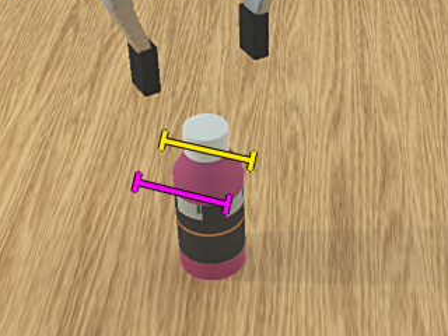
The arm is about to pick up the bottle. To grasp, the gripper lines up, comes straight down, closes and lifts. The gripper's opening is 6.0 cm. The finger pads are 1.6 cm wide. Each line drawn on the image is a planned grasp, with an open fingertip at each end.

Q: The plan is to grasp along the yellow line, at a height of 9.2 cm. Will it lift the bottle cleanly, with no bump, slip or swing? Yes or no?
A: Yes
